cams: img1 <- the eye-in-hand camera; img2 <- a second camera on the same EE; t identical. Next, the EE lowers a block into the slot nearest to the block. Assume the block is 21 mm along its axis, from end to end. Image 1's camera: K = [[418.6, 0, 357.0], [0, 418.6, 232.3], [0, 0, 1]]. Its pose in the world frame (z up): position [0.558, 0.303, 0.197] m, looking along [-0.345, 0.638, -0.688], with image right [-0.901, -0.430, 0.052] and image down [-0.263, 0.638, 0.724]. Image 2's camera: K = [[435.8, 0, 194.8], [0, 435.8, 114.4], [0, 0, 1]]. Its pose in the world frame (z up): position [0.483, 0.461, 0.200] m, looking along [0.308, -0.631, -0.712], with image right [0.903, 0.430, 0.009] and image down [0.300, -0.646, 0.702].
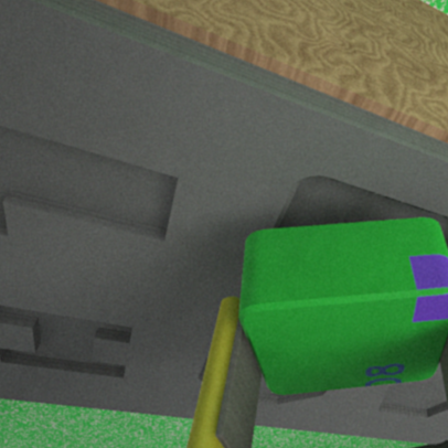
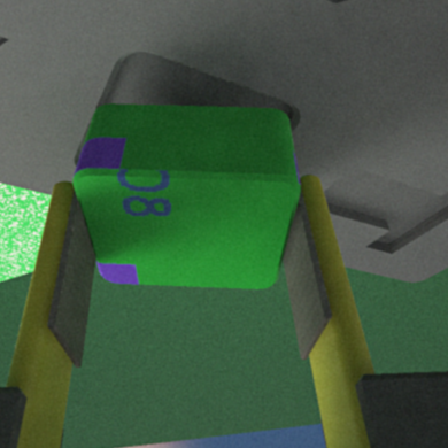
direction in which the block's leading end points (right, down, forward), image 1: [-0.11, -0.75, 0.66]
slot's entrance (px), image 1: (354, 260)
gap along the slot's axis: 7.5 mm
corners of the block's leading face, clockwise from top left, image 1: (247, 230), (437, 216), (416, 313), (275, 326)
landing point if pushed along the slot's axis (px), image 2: (191, 146)
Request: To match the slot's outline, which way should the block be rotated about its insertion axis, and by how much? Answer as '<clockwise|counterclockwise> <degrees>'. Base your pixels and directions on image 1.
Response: clockwise 26
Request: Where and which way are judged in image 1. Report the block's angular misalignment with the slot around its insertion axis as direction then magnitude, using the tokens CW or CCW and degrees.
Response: CCW 26
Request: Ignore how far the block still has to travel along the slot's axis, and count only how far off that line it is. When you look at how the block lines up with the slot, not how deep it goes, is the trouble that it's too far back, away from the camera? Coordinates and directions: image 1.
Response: No
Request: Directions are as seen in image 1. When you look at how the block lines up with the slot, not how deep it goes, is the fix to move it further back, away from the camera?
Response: Yes
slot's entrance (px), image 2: (181, 142)
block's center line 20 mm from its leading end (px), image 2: (186, 238)
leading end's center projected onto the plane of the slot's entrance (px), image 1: (344, 256)
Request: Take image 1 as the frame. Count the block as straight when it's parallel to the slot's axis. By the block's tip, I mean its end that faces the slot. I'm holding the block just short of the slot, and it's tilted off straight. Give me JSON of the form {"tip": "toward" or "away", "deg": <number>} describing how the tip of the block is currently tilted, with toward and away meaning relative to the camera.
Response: {"tip": "toward", "deg": 2}
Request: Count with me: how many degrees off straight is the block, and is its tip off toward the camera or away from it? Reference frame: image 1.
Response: 2 degrees, toward the camera.
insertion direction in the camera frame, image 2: [-0.01, -0.70, 0.71]
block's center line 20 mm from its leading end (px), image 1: (353, 349)
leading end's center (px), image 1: (345, 278)
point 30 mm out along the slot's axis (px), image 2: (180, 246)
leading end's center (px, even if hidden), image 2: (191, 168)
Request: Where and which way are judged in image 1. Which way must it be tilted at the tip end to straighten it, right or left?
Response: right
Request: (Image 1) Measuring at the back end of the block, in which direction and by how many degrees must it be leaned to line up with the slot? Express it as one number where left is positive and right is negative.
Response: +3°
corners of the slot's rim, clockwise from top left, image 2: (129, 49), (302, 112), (218, 206), (75, 168)
